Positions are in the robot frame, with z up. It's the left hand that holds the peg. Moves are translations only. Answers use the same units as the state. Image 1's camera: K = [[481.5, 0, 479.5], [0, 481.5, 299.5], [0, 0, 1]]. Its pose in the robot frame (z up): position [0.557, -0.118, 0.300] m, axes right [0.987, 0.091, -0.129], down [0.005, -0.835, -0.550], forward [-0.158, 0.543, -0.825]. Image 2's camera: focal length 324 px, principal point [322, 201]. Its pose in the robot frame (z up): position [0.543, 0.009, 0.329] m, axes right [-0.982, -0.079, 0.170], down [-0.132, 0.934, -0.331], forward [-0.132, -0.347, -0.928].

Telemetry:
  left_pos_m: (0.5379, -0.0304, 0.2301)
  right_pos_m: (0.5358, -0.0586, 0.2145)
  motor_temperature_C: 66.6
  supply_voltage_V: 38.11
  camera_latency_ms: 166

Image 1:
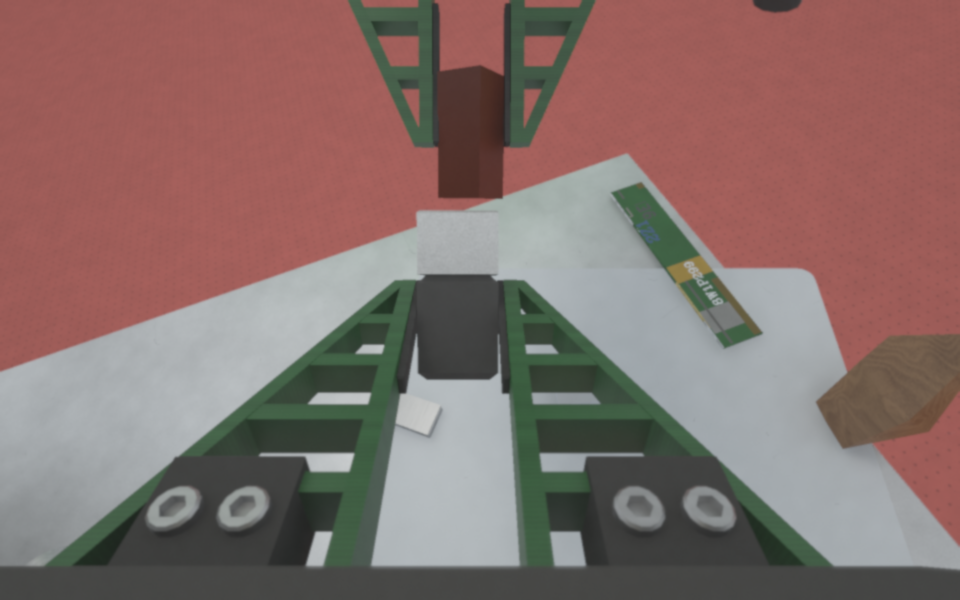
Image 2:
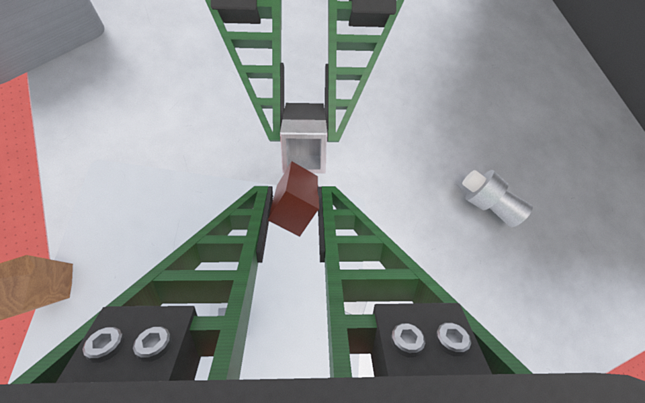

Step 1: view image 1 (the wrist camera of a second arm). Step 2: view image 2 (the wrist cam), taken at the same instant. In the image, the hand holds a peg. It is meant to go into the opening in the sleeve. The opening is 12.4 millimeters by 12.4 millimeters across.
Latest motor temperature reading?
66.6 C

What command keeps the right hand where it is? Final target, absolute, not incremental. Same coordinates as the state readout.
(0.5358, -0.0586, 0.2145)
